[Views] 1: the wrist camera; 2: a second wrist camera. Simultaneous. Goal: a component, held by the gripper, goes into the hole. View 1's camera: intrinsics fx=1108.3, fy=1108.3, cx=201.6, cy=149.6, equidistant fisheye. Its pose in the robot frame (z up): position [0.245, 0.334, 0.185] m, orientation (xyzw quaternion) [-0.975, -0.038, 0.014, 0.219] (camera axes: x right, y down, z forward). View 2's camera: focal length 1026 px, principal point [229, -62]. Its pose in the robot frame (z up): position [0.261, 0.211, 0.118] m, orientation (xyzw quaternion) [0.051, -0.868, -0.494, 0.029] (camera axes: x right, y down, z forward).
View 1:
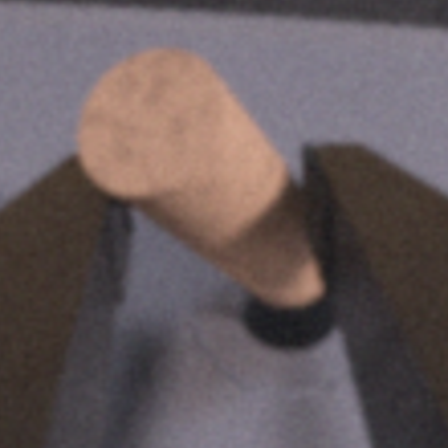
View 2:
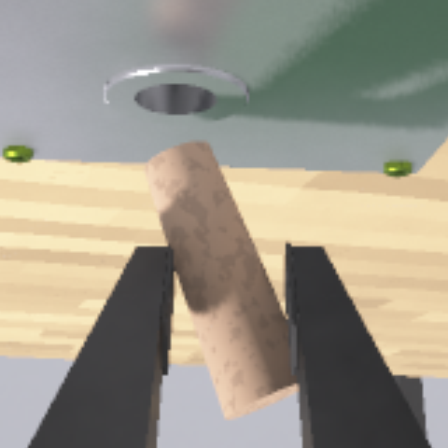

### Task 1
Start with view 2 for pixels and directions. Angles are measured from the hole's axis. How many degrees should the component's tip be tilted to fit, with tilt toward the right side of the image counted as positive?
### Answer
22°

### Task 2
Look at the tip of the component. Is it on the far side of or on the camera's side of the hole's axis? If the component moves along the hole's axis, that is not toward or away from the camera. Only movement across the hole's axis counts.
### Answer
far side

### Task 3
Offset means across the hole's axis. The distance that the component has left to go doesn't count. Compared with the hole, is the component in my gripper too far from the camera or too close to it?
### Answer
It's too far from the camera.

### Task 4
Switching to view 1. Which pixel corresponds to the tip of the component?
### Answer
[291, 257]

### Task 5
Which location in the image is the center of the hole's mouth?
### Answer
[290, 298]

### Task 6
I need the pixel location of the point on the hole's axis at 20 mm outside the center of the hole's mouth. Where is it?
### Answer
[301, 243]

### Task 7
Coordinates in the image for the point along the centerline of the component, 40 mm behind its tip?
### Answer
[151, 122]

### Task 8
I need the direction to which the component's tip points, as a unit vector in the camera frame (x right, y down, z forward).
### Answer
[0.38, 0.38, 0.84]

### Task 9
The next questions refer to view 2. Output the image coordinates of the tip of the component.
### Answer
[177, 157]

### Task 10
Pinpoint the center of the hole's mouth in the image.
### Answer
[176, 99]

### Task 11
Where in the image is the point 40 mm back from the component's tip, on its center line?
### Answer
[268, 397]

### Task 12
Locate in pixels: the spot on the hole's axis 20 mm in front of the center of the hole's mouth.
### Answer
[172, 215]

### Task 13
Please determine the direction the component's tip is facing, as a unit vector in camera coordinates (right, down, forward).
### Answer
[-0.37, -0.80, 0.48]

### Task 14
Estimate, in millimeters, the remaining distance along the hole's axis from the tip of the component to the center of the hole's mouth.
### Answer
9.6 mm

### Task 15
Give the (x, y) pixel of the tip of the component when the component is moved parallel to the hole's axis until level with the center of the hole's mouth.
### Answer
[178, 104]

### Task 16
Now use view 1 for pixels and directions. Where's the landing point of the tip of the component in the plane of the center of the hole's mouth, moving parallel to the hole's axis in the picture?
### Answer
[286, 283]
